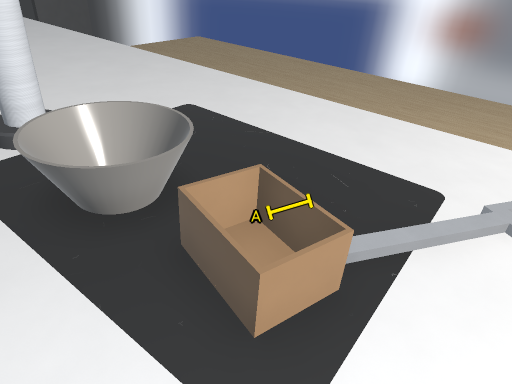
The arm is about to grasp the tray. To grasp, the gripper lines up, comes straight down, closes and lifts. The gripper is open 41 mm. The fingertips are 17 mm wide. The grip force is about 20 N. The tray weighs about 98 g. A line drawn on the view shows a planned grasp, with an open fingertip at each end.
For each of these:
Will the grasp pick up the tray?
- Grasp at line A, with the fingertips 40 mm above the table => Yes
